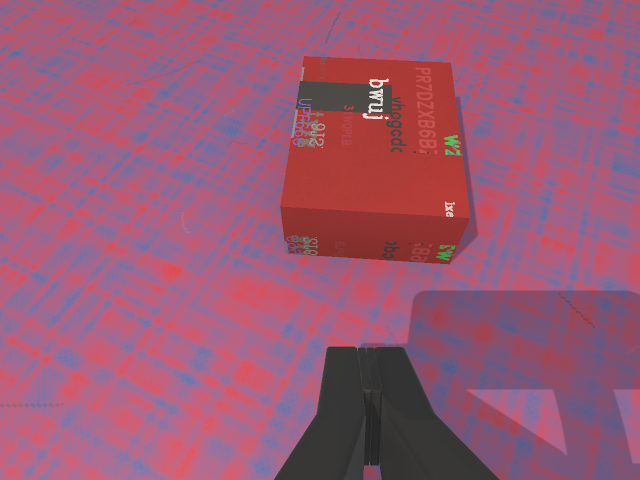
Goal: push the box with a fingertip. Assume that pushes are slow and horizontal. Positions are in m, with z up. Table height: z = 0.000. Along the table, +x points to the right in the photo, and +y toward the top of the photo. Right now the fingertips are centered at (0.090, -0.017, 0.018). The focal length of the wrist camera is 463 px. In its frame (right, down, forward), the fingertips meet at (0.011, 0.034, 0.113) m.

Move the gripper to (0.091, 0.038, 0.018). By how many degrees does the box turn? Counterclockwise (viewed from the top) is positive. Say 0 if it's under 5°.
0

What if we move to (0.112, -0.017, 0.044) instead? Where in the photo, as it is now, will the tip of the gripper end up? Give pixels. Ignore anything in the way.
(487, 341)

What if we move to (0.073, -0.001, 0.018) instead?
(298, 318)

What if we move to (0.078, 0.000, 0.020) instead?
(318, 313)

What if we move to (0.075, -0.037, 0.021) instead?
(300, 469)

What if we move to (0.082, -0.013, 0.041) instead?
(337, 325)
